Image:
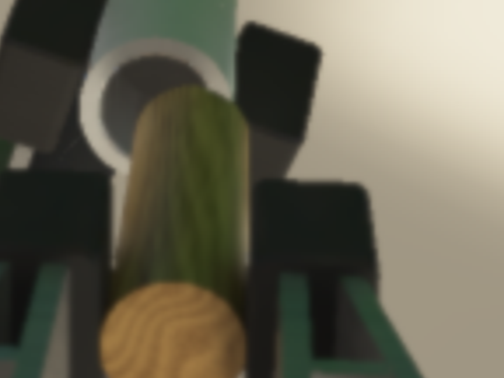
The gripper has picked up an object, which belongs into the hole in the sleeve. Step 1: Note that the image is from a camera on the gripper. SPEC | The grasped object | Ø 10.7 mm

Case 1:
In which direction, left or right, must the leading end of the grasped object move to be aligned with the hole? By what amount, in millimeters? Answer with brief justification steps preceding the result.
Leading end at (192, 139), hole at (156, 110)
Gap along the axis ≈ 4.2 mm
Pushed straight in, it lands at (193, 123)
Its miss has a component of 38.7 px right
Scale that way ≈ 10.47 px/mm
Offset = 38.7 / 10.47 = 3.7 mm
Answer: 3.7 mm left
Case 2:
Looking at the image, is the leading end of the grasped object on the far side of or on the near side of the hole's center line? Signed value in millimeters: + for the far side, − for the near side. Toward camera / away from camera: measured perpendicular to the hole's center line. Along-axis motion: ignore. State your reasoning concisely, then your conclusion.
Leading end at (192, 139), hole at (156, 110)
Gap along the axis ≈ 4.2 mm
Pushed straight in, it lands at (193, 123)
Its miss has a component of 8.9 px to the far side
Scale that way ≈ 9.83 px/mm
Offset = 8.9 / 9.83 = 0.9 mm
Answer: +0.9
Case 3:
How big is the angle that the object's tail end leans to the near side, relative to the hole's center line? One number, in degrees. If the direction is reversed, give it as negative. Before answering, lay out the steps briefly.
Leading end at (192, 139)
30 mm back along its center line: (179, 276)
If it were straight, that would be at (179, 274)
The difference has a component of 2.4 px to the far side
At about 11.55 px/mm, that's 2.4 / 11.55 = 0.2 mm
Its tail end leans asin(0.2 / 30) = 0° that way
Answer: 0
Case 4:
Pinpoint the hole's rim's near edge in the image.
(162, 56)
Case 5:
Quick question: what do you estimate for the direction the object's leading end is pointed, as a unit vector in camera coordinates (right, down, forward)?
[0.03, -0.32, 0.95]
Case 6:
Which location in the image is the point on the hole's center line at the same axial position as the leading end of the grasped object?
(153, 125)
